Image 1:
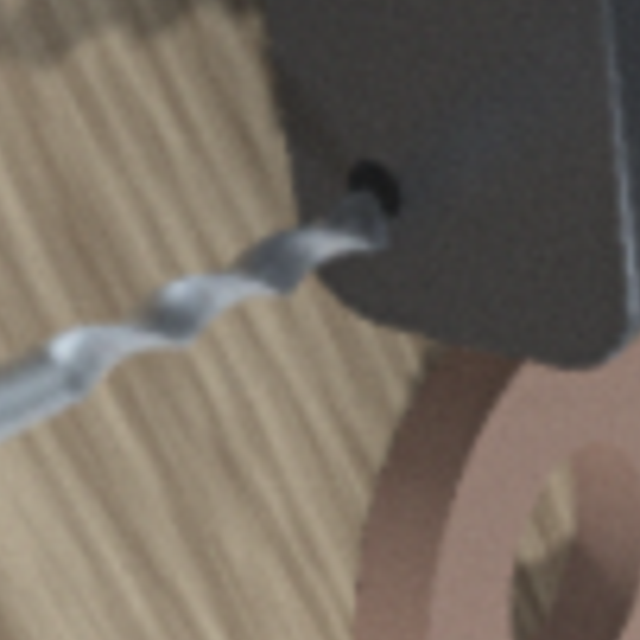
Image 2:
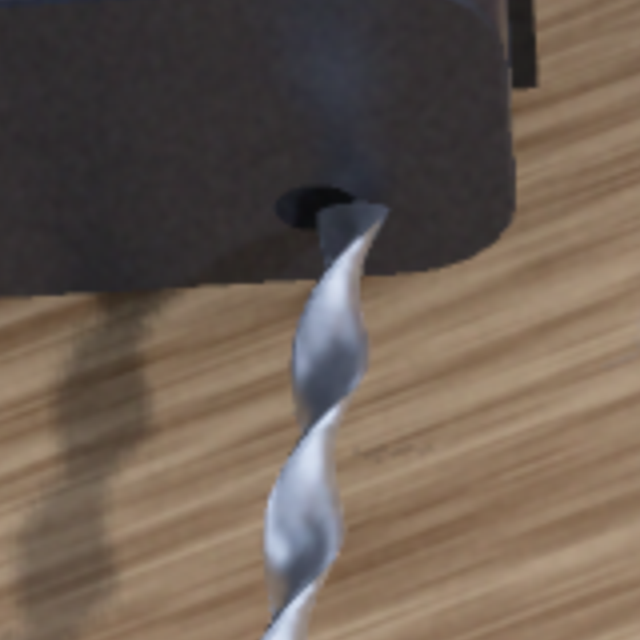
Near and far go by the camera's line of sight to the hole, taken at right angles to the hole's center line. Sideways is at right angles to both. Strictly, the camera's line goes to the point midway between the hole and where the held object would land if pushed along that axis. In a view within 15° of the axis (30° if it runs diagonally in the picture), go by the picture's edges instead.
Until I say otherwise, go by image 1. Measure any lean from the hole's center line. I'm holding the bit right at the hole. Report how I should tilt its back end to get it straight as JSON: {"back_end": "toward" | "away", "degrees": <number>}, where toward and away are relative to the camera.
{"back_end": "away", "degrees": 6.6}
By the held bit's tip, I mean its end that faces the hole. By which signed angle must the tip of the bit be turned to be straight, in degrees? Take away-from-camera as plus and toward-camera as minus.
-6.6°
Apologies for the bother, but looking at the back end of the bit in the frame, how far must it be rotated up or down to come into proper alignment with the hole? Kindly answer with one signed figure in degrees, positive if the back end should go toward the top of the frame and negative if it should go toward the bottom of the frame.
-4.9°
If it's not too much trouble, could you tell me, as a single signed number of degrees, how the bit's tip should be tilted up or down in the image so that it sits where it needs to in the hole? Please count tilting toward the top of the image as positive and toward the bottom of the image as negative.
+4.9°
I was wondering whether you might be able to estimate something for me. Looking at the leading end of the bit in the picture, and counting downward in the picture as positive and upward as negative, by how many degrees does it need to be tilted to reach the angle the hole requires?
-4.9°
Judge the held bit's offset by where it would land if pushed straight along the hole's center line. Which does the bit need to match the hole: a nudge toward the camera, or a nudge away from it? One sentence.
It needs a nudge toward the camera.
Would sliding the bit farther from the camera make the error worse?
Yes
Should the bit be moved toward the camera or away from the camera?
toward the camera
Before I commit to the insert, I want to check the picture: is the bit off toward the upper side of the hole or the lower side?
It's off toward the lower side in the picture.
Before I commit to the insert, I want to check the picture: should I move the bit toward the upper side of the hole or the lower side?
Move it toward the upper side in the picture.
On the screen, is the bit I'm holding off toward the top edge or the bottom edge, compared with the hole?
bottom
